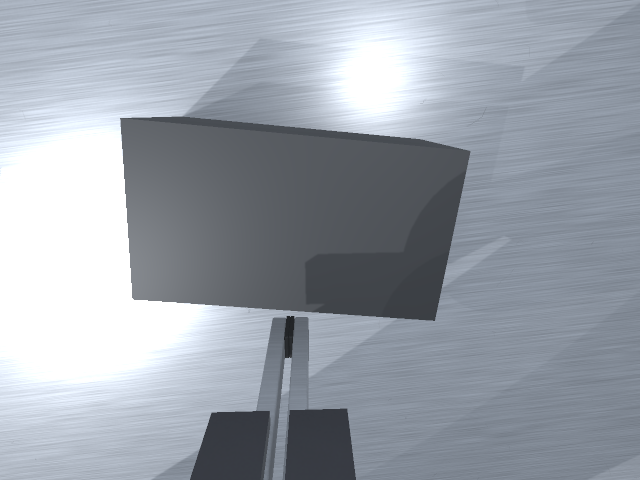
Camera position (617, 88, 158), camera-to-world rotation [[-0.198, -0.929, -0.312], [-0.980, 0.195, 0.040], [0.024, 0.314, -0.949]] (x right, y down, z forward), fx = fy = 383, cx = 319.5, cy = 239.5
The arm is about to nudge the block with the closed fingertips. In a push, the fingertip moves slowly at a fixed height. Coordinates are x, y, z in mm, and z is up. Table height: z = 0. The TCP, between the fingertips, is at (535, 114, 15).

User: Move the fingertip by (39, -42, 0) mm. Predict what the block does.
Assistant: It slides, and turns counterclockwise by about 30° (seen from above).

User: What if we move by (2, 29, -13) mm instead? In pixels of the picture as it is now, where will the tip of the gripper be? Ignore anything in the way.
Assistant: (231, 318)

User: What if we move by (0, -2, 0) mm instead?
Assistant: (296, 324)

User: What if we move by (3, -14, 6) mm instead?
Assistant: (322, 319)
